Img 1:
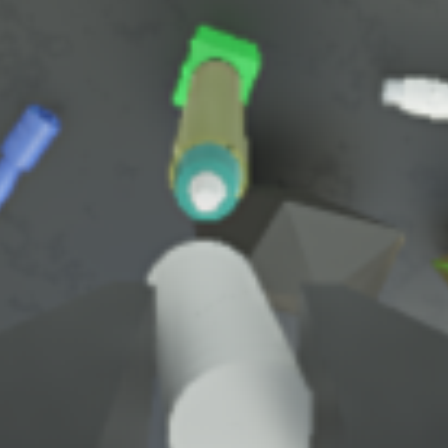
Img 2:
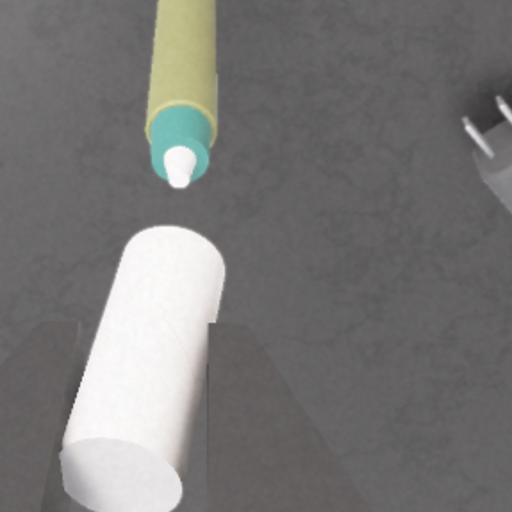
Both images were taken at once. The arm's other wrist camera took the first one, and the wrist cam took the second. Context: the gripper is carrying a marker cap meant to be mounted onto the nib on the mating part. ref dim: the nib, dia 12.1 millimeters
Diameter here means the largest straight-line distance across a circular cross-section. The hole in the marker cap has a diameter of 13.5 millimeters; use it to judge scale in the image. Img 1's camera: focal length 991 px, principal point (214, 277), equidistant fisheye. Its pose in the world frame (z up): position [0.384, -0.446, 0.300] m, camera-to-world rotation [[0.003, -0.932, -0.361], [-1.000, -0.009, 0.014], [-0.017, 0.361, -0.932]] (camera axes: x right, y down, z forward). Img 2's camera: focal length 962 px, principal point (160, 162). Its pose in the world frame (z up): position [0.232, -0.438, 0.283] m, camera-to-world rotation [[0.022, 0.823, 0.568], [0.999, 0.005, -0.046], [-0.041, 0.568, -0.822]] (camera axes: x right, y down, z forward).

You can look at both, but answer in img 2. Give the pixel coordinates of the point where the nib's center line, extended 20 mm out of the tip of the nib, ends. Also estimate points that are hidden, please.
(176, 249)
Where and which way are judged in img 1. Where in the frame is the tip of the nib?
(206, 200)
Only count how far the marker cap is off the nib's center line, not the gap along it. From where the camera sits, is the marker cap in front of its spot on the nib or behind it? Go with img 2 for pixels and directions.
in front
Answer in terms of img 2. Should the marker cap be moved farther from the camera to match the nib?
Yes
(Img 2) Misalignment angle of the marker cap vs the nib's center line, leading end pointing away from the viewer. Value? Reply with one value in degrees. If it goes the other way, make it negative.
-2
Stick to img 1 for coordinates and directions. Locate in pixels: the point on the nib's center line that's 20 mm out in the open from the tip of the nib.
(202, 239)
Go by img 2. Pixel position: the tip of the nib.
(179, 179)
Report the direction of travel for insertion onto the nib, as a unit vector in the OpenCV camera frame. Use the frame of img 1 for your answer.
[0.02, -0.36, 0.93]
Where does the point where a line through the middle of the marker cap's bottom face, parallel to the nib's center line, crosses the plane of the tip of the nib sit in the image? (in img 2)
(178, 157)
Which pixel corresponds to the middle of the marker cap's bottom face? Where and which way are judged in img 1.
(200, 295)
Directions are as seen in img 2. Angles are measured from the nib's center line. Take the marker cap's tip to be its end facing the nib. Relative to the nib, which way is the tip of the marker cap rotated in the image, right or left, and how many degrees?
Right, 8 degrees
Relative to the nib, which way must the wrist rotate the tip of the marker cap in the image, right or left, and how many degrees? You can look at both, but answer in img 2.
Left, 8 degrees
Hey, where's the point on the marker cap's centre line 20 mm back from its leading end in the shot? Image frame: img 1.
(219, 352)
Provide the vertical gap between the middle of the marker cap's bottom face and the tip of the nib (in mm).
29.8
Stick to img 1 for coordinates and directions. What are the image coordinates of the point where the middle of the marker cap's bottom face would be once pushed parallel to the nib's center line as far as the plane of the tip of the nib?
(205, 228)
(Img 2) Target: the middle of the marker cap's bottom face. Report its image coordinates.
(174, 265)
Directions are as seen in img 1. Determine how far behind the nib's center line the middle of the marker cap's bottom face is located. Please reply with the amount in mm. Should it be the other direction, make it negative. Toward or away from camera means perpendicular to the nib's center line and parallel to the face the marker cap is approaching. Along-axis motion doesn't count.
4.9
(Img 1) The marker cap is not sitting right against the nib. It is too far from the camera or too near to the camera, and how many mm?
Too far from the camera, by 4.9 mm.
